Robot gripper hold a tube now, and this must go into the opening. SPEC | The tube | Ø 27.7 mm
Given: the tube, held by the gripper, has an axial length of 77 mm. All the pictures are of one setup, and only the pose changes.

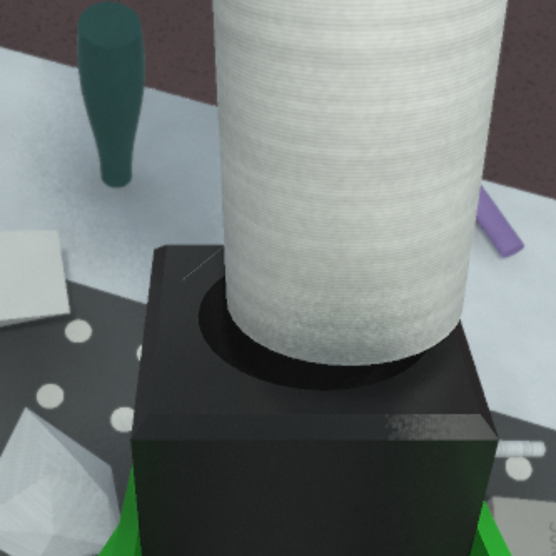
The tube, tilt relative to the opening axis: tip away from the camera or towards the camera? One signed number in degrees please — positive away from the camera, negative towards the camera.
-0.8

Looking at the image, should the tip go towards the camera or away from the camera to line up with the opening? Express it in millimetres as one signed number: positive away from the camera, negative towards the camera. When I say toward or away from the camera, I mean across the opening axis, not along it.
-2
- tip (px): (343, 294)
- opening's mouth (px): (315, 315)
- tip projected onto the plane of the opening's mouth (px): (342, 309)

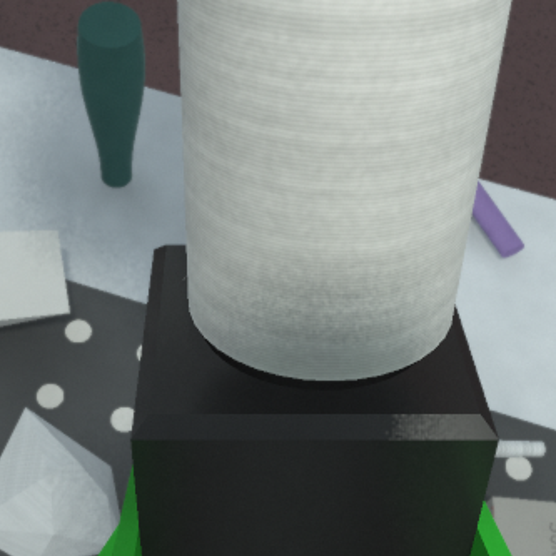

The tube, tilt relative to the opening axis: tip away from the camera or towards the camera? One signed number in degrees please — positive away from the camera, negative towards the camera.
0.0

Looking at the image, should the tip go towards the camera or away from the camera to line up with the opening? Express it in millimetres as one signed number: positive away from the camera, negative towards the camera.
+9
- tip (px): (319, 298)
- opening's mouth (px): (315, 315)
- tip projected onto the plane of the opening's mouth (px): (315, 362)

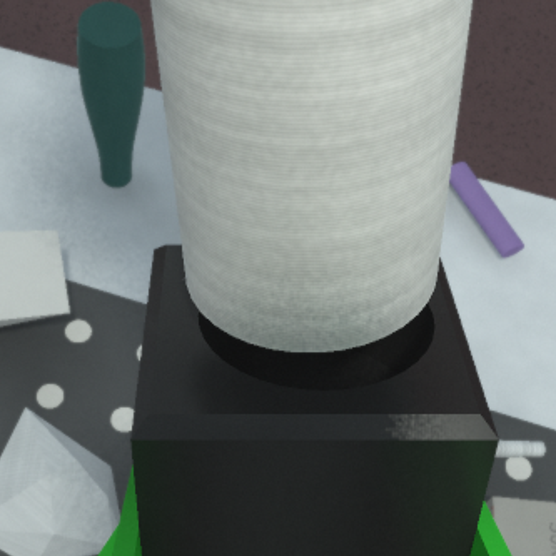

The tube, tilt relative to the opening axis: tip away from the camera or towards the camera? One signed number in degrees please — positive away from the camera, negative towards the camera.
+7.3

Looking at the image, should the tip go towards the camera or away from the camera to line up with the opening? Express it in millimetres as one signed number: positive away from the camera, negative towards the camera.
+3
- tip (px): (310, 265)
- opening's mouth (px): (315, 315)
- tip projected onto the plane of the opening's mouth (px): (306, 327)

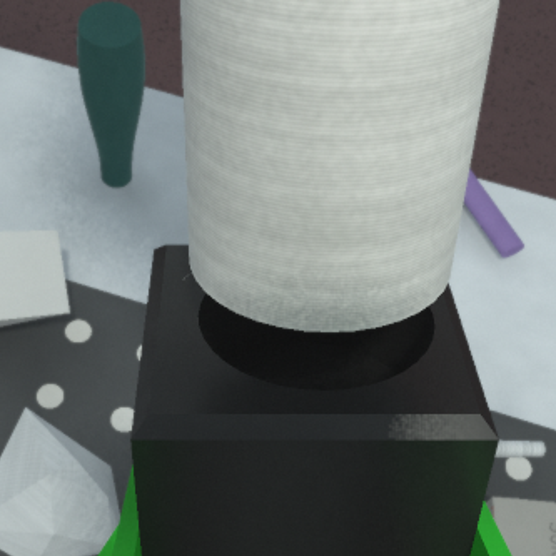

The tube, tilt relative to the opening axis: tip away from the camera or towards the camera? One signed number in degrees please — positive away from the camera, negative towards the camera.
0.0

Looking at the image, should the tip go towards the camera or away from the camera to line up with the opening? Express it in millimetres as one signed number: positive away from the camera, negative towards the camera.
+5
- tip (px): (319, 255)
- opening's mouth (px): (315, 315)
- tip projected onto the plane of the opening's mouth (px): (313, 342)

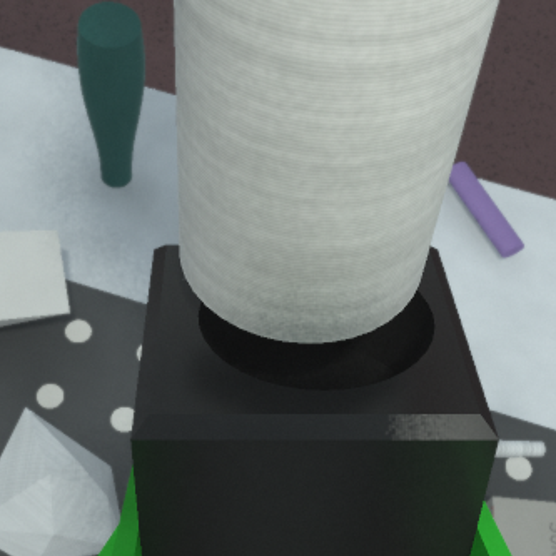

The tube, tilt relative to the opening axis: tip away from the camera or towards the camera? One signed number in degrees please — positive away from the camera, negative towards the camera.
+13.5

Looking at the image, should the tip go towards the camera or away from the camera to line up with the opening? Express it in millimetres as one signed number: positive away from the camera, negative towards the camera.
-1
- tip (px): (301, 249)
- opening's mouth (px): (315, 315)
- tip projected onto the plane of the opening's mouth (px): (297, 310)

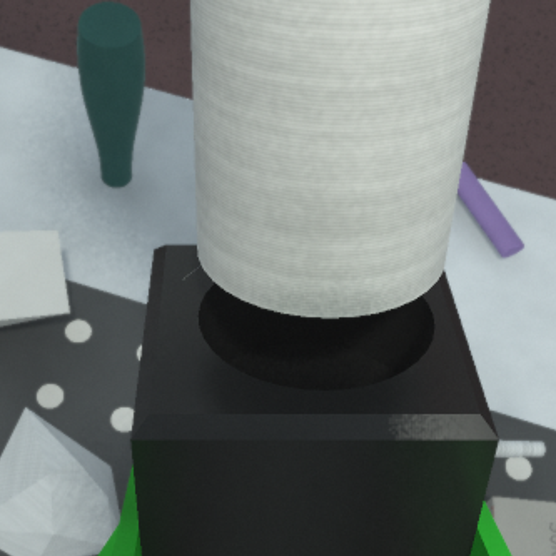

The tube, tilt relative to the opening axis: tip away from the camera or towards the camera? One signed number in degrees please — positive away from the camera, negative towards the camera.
0.0

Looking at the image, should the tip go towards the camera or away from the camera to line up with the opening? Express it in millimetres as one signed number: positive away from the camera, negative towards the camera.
0
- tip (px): (320, 246)
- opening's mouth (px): (315, 315)
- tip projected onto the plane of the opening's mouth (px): (315, 315)

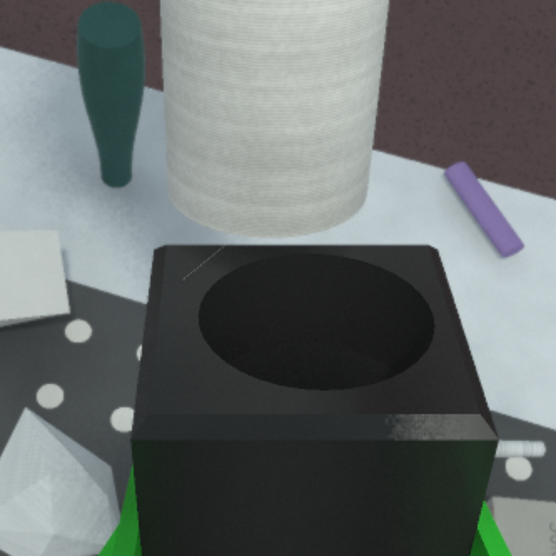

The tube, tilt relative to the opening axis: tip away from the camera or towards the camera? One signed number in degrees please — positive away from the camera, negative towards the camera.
+0.2

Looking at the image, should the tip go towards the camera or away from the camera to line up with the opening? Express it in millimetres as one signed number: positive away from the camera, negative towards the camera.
-27
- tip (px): (267, 186)
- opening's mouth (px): (315, 315)
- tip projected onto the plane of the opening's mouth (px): (266, 203)

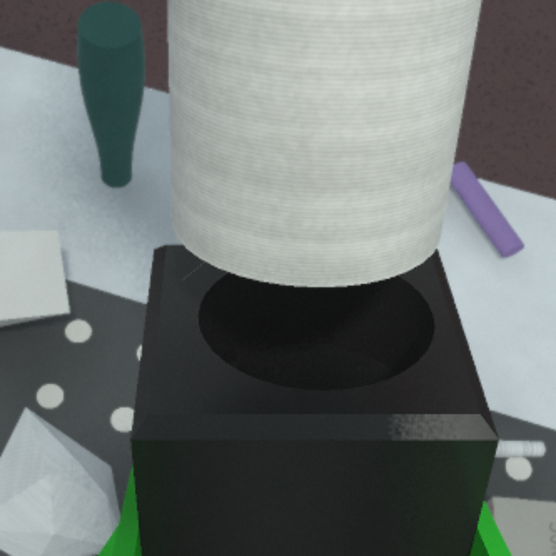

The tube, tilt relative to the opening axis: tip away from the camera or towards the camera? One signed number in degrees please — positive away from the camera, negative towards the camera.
-3.4

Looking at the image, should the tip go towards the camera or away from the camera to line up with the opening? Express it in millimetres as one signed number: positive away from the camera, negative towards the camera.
+6
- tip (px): (305, 219)
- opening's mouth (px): (315, 315)
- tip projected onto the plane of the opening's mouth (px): (298, 342)
